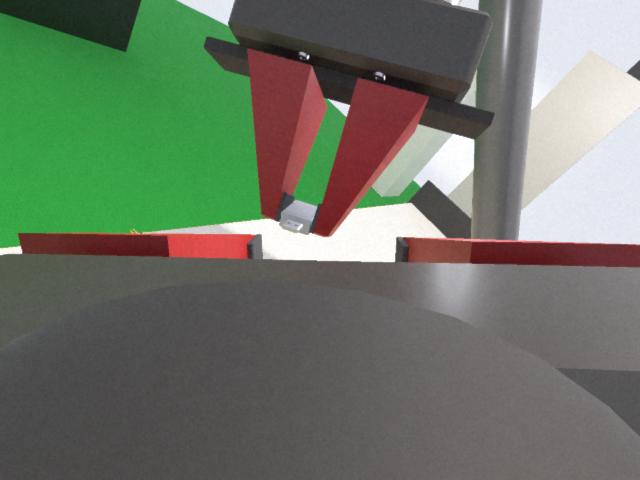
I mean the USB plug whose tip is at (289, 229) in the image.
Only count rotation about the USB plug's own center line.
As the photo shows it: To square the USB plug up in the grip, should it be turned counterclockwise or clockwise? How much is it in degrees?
clockwise, 1°

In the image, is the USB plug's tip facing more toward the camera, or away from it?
toward

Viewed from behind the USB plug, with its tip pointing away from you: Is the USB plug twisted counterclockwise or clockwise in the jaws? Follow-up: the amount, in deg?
clockwise, 1°
